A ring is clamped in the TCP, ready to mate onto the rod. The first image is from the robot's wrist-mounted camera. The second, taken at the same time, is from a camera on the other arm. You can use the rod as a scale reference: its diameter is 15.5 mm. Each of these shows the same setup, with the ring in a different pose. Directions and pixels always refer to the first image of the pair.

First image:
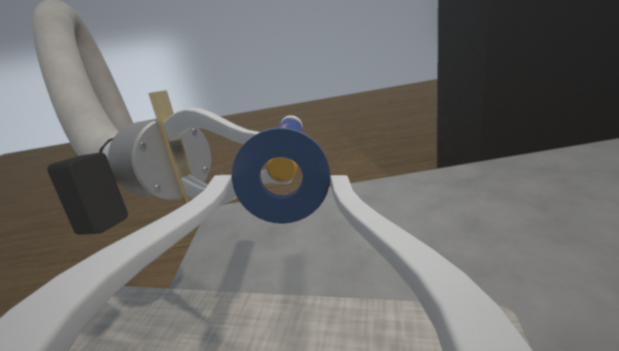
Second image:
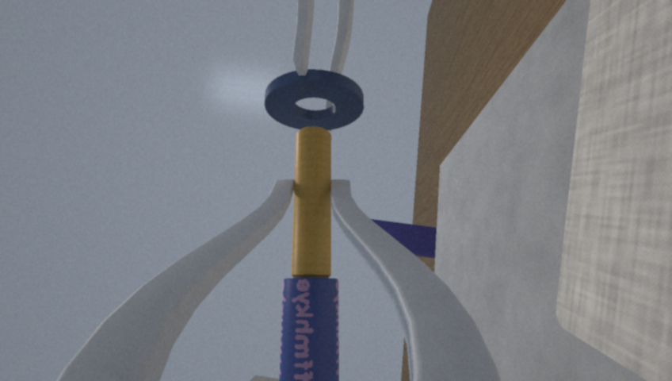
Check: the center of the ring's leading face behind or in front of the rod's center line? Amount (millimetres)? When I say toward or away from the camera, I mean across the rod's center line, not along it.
0 mm
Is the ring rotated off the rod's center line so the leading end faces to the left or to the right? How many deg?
0.1° right
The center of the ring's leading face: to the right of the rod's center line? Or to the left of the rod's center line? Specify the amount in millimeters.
1 mm right

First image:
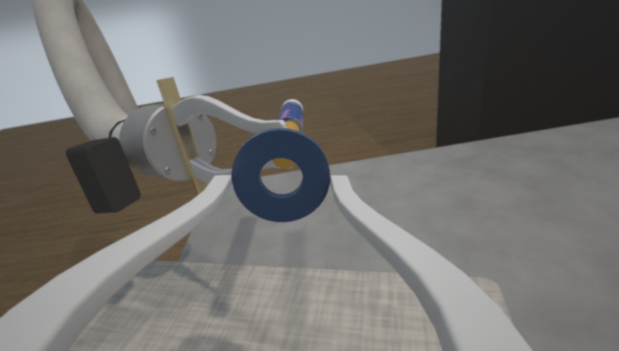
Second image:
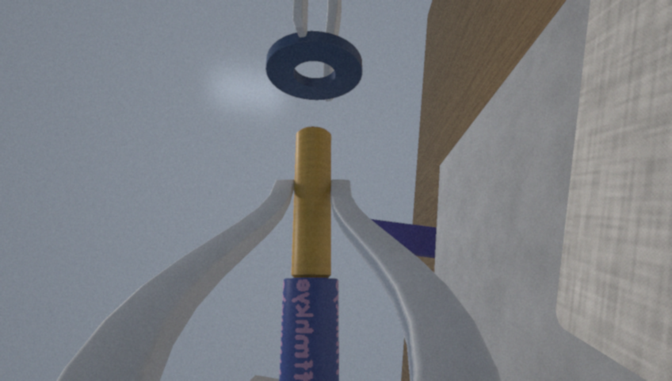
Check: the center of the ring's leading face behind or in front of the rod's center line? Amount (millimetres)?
0 mm
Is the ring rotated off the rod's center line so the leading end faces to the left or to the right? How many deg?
0.2° left
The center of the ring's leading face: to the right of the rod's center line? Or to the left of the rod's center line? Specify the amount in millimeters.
0 mm

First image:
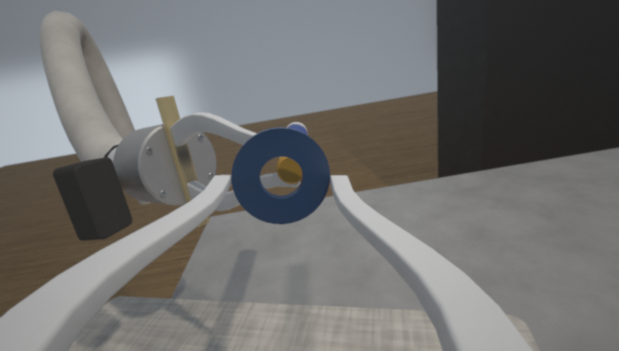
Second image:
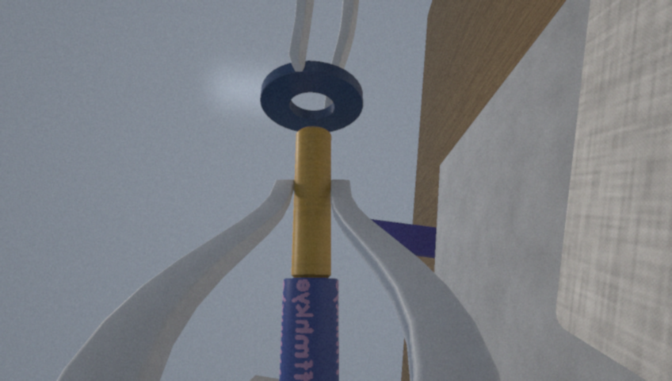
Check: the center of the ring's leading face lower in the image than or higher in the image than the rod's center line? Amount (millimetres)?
0 mm
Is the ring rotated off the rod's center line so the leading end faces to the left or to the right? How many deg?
5.7° left
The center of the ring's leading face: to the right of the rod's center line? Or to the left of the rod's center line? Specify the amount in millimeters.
5 mm left

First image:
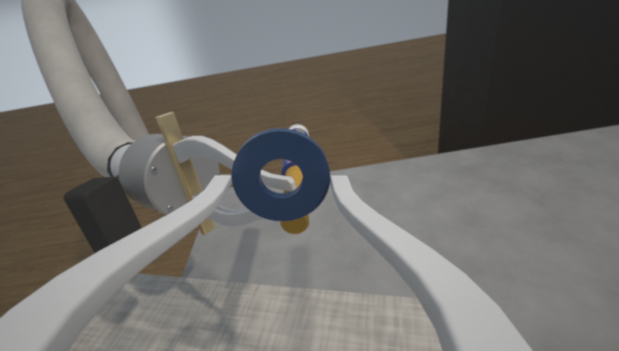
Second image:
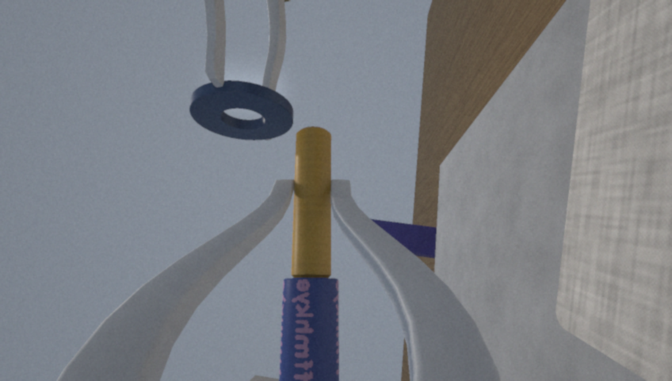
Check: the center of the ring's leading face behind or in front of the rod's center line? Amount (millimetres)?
31 mm in front
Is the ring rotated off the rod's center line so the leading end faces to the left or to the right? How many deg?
0.0°
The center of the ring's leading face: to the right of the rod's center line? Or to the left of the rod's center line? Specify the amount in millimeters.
8 mm left
